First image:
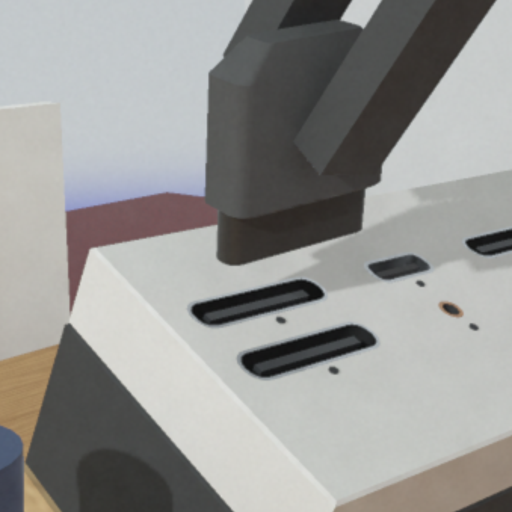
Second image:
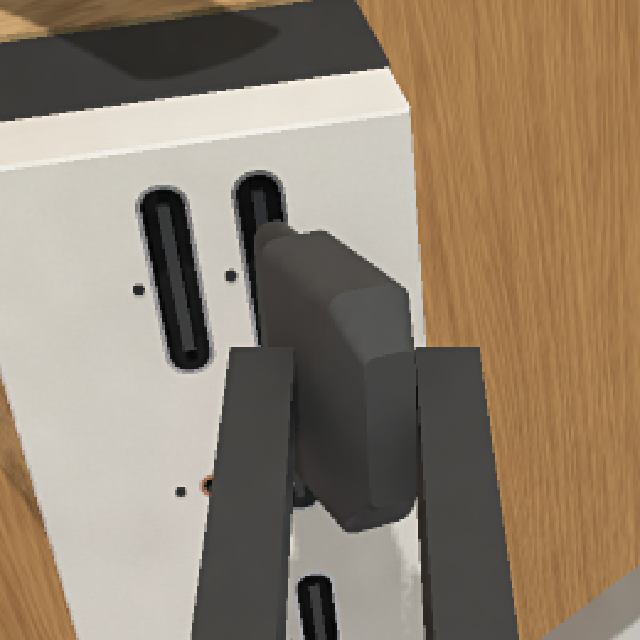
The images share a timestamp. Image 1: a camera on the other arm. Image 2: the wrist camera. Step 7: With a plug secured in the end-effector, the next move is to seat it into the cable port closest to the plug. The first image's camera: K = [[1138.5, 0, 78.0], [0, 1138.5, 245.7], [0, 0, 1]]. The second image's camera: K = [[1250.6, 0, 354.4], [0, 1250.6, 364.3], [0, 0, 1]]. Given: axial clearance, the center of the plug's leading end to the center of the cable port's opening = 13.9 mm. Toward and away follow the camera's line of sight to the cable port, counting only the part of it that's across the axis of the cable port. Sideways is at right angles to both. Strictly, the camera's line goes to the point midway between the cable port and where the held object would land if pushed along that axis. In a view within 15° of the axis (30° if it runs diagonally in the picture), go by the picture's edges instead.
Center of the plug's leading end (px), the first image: (291, 243)
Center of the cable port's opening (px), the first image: (259, 301)
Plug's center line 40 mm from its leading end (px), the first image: (304, 37)
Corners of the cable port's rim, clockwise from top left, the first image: (184, 306), (307, 277), (330, 297), (206, 328)
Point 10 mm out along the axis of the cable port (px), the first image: (276, 261)
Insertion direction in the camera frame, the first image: [-0.23, 0.81, 0.54]
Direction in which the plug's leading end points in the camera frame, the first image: [0.02, 0.91, 0.42]
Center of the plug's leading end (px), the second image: (279, 323)
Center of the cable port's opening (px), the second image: (268, 269)
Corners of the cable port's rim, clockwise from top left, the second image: (233, 178), (277, 172), (301, 352), (261, 358)
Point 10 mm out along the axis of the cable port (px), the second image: (274, 298)
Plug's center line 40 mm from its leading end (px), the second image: (388, 427)
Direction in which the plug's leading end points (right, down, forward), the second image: [-0.40, -0.37, 0.84]
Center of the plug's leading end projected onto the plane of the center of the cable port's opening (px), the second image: (270, 281)
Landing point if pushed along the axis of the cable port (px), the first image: (267, 299)
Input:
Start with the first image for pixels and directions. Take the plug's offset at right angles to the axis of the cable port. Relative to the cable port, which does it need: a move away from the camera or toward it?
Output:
toward
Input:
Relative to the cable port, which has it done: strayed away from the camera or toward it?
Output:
away
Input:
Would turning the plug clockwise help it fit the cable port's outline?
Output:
No.
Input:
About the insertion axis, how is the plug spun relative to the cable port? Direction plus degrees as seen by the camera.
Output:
CW 5°
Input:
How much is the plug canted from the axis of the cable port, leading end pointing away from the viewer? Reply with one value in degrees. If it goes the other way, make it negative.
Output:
-4
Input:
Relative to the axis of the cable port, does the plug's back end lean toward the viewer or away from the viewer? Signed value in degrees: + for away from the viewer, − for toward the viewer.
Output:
4
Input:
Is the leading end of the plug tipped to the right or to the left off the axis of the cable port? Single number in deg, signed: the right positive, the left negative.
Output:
17
